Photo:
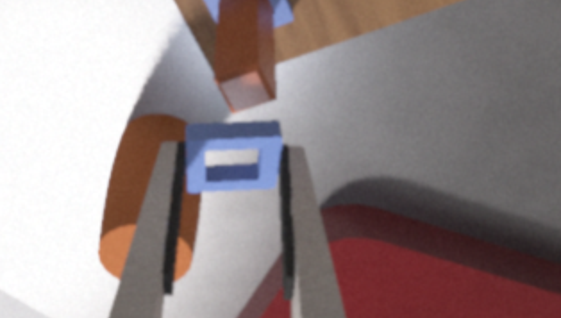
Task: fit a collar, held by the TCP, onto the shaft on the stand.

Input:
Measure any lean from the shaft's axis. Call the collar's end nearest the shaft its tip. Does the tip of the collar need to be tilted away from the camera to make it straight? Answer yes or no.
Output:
yes
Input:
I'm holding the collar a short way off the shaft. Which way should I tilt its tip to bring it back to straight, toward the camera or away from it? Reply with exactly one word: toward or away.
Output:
away
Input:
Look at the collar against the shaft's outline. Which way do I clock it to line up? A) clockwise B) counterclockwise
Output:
B
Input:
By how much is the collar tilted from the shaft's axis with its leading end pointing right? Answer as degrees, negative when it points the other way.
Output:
-6
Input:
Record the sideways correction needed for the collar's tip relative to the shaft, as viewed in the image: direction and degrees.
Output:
Right, 6°
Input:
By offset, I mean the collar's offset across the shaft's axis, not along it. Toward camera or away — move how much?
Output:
6.7 mm toward the camera.
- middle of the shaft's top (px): (245,92)
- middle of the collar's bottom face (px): (231,148)
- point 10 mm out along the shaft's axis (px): (245,119)
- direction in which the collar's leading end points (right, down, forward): [-0.07, -0.80, 0.60]
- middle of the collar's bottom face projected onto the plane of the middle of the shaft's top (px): (232,114)
